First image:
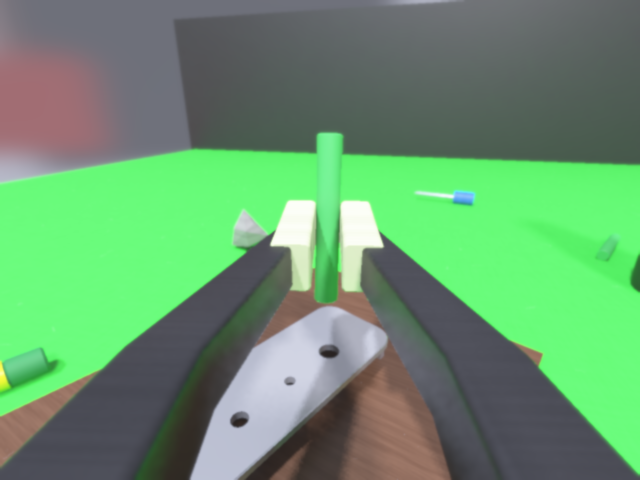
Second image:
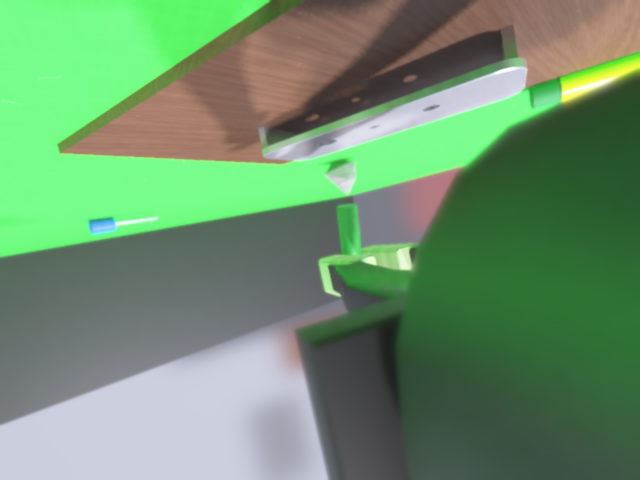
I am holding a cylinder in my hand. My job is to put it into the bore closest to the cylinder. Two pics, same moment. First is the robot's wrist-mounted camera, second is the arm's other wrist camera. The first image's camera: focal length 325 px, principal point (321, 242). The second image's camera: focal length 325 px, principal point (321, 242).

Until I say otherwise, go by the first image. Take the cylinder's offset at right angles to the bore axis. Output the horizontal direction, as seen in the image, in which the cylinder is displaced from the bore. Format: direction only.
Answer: left
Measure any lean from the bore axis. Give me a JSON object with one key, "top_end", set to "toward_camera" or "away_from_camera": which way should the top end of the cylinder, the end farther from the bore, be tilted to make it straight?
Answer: {"top_end": "toward_camera"}
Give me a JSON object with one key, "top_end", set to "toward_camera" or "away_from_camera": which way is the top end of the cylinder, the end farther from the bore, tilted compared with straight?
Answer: {"top_end": "away_from_camera"}
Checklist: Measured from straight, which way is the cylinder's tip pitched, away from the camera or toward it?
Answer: The tip is pitched 10° toward the camera.
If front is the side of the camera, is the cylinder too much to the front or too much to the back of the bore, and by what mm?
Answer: Too much to the front, 4.5 mm.
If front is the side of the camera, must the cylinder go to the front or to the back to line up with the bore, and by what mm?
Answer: To the back, 4.5 mm.
